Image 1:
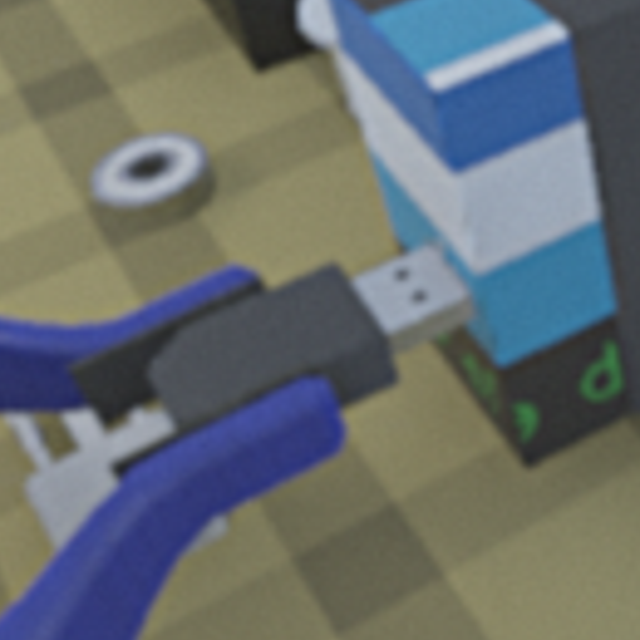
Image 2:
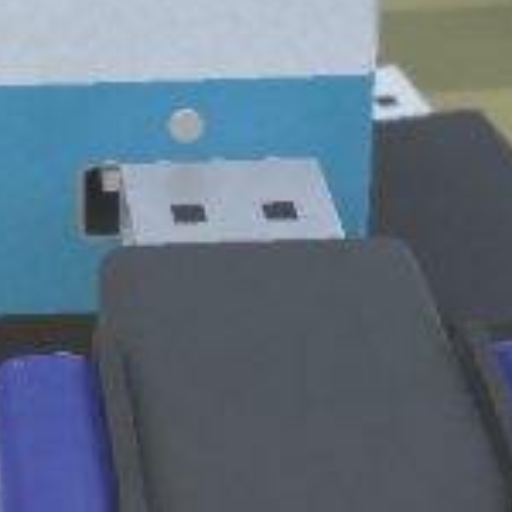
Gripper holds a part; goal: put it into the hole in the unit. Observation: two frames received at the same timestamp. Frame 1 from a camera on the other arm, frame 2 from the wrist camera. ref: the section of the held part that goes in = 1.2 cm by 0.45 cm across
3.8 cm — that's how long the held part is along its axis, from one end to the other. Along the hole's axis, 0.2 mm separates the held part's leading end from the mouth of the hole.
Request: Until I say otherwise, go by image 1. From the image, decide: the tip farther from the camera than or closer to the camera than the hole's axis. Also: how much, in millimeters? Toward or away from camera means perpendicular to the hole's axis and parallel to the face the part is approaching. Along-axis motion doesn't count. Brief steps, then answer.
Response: Image 1: tip at (454, 279), hole at (449, 274)
Image 2: tip at (217, 190), hole at (183, 198)
Let g be the gap along the axis, d the offset away from image 1's camera, and s the offset downward in image 1
s ≈ 0.9 mm
In image 1 it looks -0.2 mm out along the axis: 0.98 g + 0.21 d = -0.2
In image 2 it looks 2.1 mm across the axis (right is positive): -0.89 d + 0.46 s = 2.1
Solving: g = 0.2 mm, d = -1.9 mm
=> Closer, 1.9 mm

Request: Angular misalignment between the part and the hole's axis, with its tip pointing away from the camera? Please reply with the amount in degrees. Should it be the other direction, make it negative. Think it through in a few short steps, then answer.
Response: If it were straight, the part would be seen about 78° from end-on
It's seen about 78° from end-on
Its tail end leans 78 - 78 = 0°
=> 0
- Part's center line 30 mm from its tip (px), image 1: (233, 383)
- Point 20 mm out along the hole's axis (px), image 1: (306, 341)
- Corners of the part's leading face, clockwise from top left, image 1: (431, 242), (471, 292), (477, 318), (438, 268)
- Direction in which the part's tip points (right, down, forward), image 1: [0.84, -0.40, 0.36]
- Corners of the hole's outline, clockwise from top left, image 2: (83, 167), (285, 161), (282, 229), (83, 235)
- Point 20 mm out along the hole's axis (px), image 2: (241, 412)
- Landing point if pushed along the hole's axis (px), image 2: (216, 189)
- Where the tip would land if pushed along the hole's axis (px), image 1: (455, 279)
